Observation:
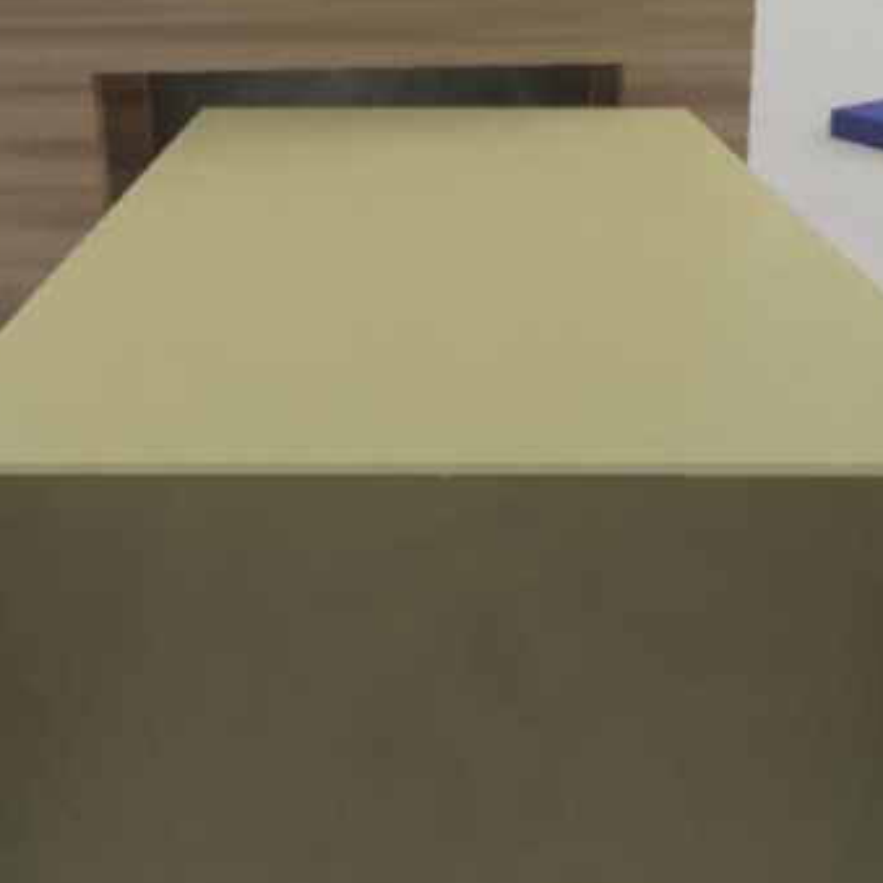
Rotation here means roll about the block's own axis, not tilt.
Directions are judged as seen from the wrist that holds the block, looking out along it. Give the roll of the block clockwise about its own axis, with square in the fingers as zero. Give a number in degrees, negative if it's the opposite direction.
0.0
